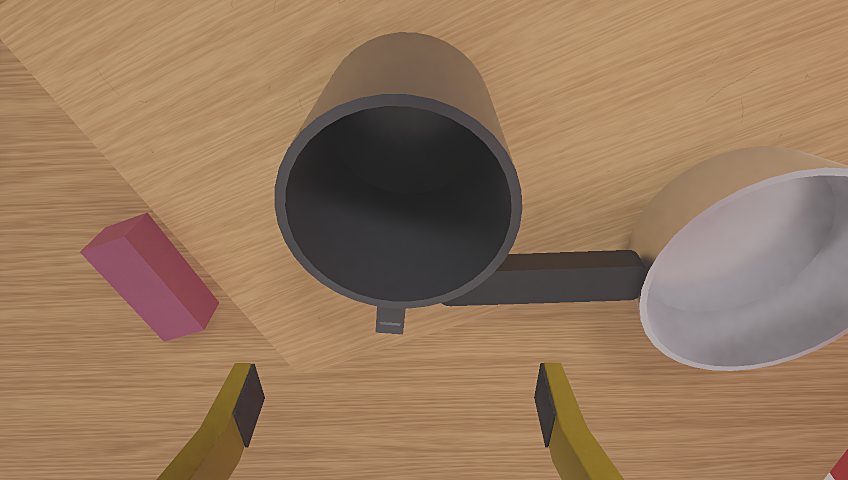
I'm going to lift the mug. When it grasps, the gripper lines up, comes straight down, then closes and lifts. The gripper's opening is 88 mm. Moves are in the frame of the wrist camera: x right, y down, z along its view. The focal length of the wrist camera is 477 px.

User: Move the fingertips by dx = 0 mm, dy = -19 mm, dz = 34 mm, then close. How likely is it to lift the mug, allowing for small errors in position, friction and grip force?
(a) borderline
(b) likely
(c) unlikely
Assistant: c
